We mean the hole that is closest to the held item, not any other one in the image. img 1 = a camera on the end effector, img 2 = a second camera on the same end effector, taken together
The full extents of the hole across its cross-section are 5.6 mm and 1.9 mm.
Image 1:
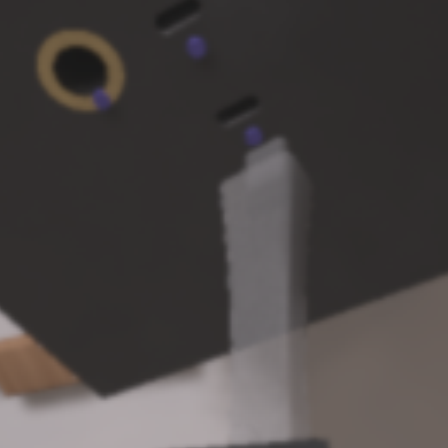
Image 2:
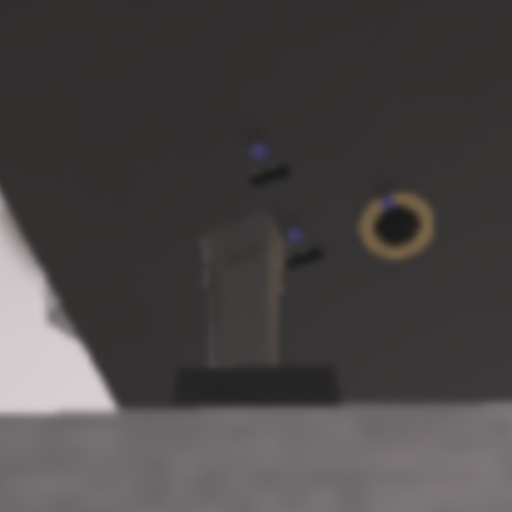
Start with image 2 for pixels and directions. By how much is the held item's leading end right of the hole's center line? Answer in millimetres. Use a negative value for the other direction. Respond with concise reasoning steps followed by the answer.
Tip at (243, 219), hole at (269, 175)
Gap along the axis ≈ 9.4 mm
Pushed straight in, it lands at (243, 186)
Its miss has a component of 27.1 px left
Scale that way ≈ 7.55 px/mm
Offset = 27.1 / 7.55 = 3.6 mm
=> -3.6

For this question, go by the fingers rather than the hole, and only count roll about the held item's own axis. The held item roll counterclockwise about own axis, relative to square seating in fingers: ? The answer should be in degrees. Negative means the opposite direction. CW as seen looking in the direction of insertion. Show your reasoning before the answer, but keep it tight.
Across its tip, its midline runs from (224, 226) to (261, 211)
Square in the fingers, that would run from (222, 219) to (263, 218)
So it's rolled about 23° counterclockwise
=> 23

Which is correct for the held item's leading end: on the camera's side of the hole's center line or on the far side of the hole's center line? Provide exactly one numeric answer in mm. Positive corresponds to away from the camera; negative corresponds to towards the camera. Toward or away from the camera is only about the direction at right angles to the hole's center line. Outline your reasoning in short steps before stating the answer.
Image 2: tip at (243, 219), hole at (269, 175)
Image 1: tip at (266, 150), hole at (238, 111)
Let g be the gap along the axis, d the offset away from image 2's camera, and s the offset to the right in image 2
s ≈ -3.6 mm
In image 2 it looks 5.3 mm out along the axis: 0.43 g + 0.9 d + 0.02 s = 5.3
In image 1 it looks 3.9 mm out along the axis: 0.6 g - 0.79 d + 0.14 s = 3.9
Solving: g = 9.3 mm, d = 1.5 mm
=> 1.5

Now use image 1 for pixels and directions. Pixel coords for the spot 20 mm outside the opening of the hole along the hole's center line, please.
(237, 232)

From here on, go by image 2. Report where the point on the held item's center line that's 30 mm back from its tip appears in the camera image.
(244, 353)

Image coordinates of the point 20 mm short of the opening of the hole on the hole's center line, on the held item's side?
(273, 247)

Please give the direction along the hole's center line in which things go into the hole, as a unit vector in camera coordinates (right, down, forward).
[-0.01, -0.50, 0.86]

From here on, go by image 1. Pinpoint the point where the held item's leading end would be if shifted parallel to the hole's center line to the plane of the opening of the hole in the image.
(265, 95)

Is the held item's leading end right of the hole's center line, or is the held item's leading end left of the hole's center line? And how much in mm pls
right, 3.3 mm

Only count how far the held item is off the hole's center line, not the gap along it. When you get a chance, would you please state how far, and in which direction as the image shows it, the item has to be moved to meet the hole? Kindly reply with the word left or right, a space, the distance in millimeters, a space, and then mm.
left 3.3 mm

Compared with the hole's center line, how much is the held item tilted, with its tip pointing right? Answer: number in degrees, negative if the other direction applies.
0

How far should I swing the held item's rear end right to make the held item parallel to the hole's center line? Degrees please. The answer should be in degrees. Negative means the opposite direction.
0
